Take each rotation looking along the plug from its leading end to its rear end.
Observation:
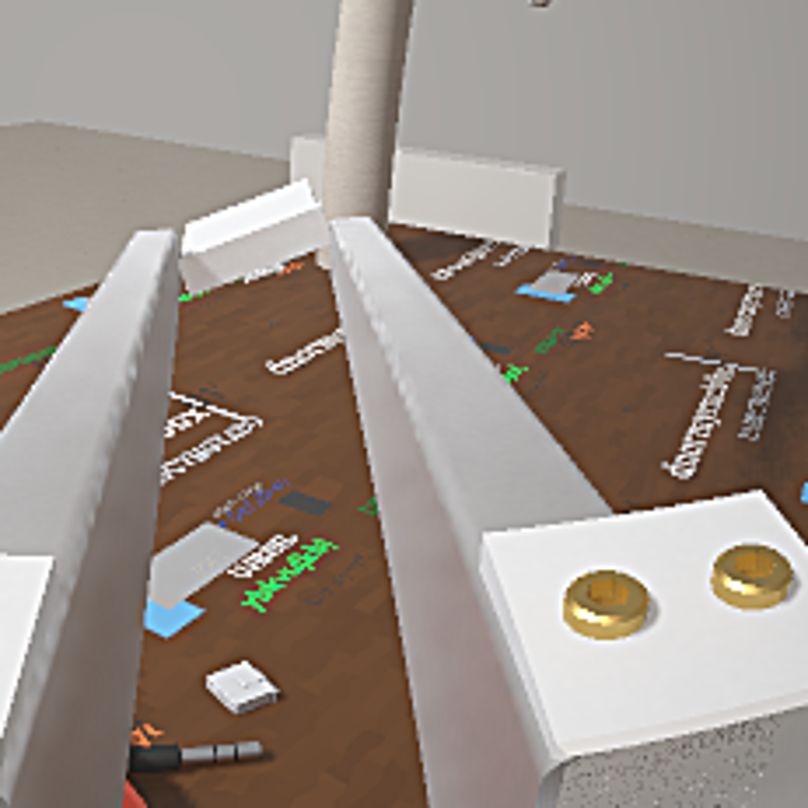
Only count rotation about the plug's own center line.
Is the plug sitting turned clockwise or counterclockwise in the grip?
Clockwise
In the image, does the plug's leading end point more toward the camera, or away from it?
Away
